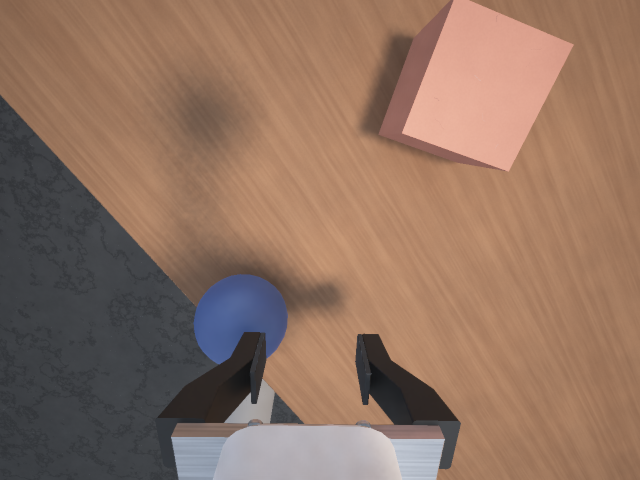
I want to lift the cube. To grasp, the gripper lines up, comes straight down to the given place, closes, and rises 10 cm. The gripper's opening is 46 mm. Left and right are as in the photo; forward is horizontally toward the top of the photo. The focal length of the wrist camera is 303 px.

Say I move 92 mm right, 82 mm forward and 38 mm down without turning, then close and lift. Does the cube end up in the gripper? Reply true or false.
false

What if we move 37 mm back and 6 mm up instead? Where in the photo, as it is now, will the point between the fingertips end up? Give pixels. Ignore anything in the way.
(311, 413)

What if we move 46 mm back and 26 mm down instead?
(312, 381)
